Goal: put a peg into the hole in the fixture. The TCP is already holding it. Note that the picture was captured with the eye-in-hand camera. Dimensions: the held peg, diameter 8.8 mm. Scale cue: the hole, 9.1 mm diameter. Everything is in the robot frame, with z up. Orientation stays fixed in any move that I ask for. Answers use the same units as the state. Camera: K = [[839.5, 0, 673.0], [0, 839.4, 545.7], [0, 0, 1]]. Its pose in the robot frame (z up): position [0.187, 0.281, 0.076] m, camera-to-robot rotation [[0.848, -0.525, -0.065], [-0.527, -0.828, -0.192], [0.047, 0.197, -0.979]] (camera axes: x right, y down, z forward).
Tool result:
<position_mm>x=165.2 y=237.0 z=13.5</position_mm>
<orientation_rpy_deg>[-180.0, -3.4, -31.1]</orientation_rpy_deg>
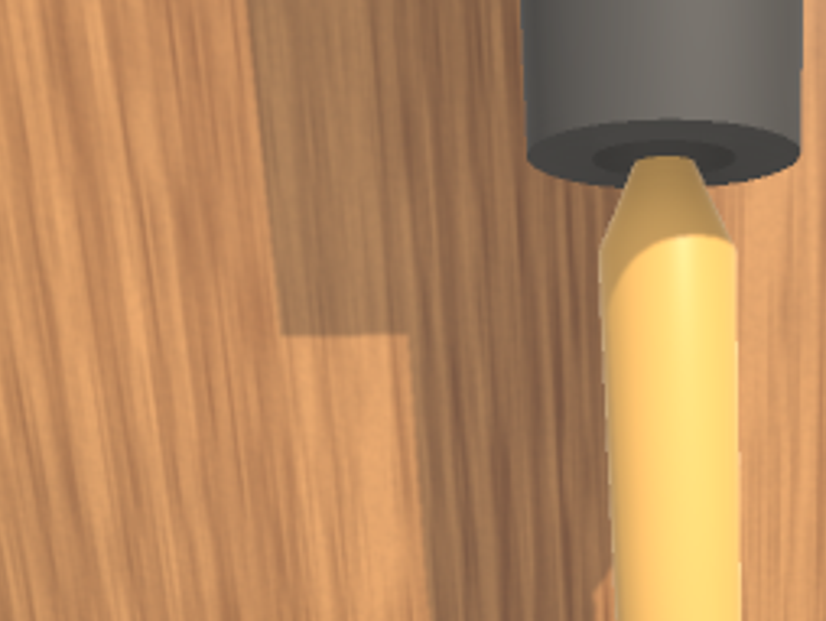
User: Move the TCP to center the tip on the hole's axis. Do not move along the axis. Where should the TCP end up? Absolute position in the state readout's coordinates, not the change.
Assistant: x=165.2 y=237.0 z=13.5
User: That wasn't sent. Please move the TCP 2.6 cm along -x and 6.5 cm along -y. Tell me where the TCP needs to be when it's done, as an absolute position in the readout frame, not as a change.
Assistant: x=139.2 y=172.0 z=13.5
